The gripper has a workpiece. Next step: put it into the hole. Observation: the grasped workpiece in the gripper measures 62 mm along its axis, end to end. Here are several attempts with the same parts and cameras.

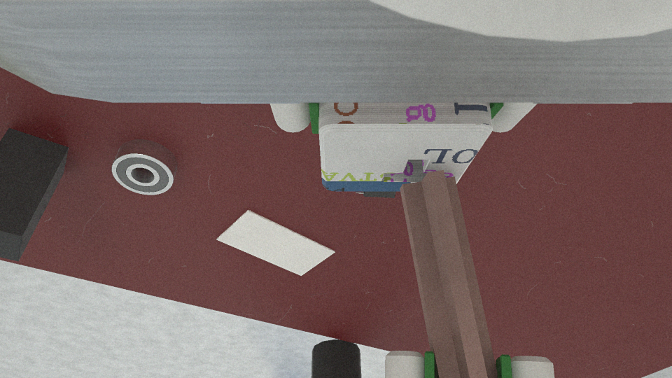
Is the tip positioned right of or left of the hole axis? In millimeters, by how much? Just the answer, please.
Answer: 4.2 mm right
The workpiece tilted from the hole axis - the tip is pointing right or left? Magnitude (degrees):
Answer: 7 degrees left
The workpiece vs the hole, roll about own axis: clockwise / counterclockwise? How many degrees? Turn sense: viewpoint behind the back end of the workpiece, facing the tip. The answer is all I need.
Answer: 0 degrees
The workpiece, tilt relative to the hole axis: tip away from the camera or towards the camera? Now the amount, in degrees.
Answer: 8 degrees towards
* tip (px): (430, 178)
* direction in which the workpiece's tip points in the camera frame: [-0.15, -0.96, 0.23]

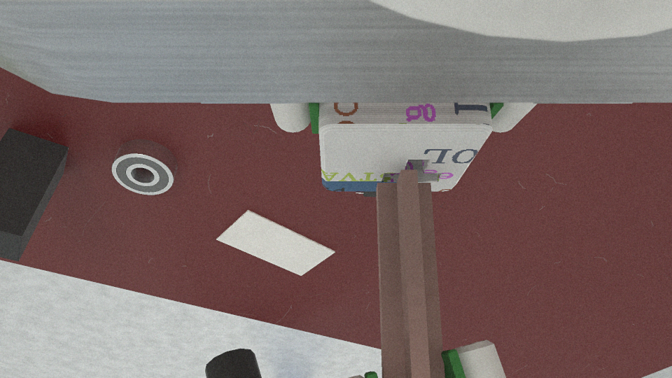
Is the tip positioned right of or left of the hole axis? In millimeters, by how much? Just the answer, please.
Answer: 2.6 mm left
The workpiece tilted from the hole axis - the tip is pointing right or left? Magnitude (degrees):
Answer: 0 degrees
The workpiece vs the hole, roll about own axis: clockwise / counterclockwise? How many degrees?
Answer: 0 degrees
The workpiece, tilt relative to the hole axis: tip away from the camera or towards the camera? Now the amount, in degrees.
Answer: 0 degrees
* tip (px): (405, 179)
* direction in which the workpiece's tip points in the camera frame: [0.00, -0.94, 0.34]

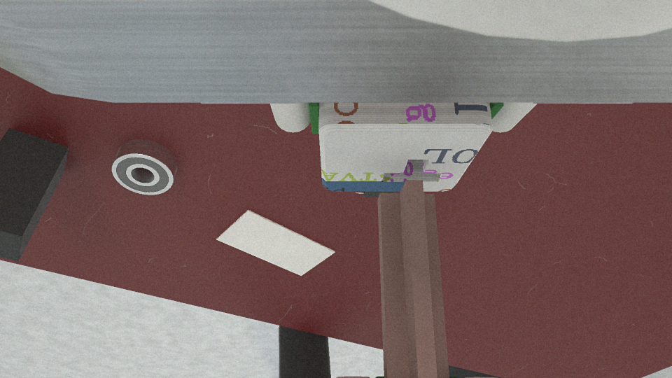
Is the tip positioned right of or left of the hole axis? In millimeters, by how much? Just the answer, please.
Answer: 1.7 mm left
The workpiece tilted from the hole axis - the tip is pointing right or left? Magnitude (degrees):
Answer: 0 degrees
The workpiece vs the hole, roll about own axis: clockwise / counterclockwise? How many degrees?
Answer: 3 degrees clockwise
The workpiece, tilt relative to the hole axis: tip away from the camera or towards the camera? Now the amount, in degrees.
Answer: 1 degree away
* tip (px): (408, 190)
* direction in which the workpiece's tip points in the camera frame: [0.00, -0.93, 0.37]
